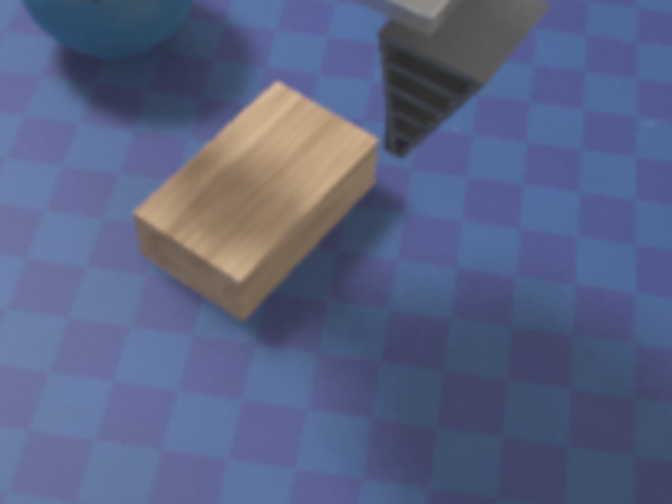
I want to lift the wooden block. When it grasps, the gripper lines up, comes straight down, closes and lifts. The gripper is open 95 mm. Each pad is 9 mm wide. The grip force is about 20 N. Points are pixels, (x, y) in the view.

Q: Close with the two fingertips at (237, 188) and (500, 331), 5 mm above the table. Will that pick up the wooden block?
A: No
